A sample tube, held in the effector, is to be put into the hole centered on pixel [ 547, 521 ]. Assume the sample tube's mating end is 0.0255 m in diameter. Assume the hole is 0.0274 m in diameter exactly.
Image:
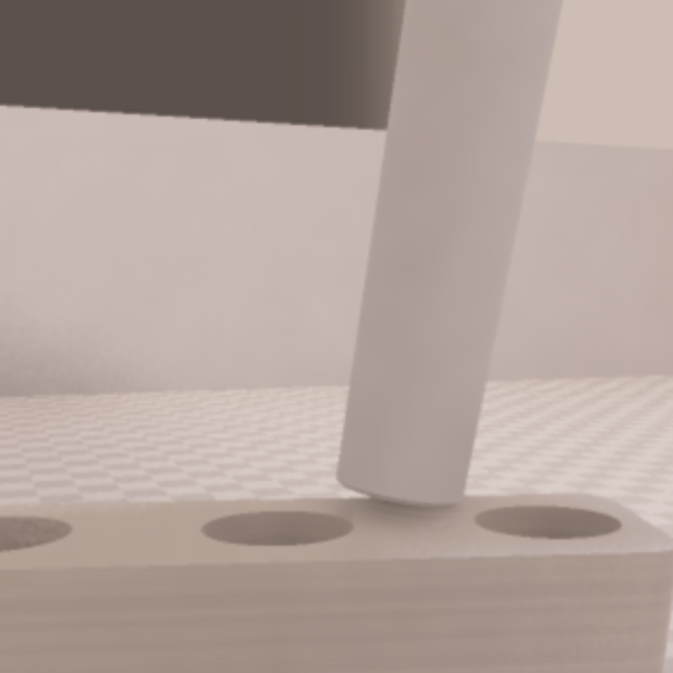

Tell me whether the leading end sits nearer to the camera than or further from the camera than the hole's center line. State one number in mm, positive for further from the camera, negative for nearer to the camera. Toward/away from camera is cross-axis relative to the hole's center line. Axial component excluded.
11.9

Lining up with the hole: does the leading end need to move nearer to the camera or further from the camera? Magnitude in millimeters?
11.9 mm nearer

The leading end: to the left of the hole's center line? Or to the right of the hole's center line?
left

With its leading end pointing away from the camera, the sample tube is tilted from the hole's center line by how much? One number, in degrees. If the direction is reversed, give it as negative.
-3

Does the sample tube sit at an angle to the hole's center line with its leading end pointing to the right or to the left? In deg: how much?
9° left

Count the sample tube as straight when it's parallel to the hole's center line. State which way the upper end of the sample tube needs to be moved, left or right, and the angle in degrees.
Left, 9 degrees
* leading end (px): (398, 493)
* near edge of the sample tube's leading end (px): (394, 502)
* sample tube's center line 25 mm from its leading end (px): (422, 359)
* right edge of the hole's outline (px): (621, 522)
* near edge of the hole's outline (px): (552, 538)
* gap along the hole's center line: 2.1 mm
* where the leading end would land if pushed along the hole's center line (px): (398, 504)
